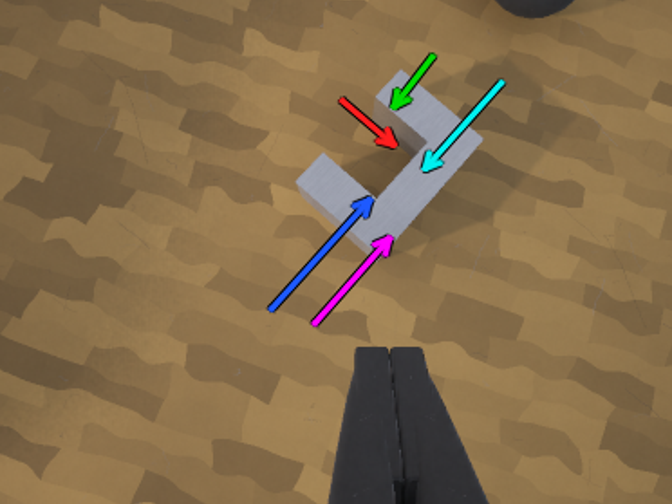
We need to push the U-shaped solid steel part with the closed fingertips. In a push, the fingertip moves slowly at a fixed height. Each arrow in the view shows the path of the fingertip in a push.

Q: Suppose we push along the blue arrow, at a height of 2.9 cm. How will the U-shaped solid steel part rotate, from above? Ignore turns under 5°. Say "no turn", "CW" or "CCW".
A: no turn
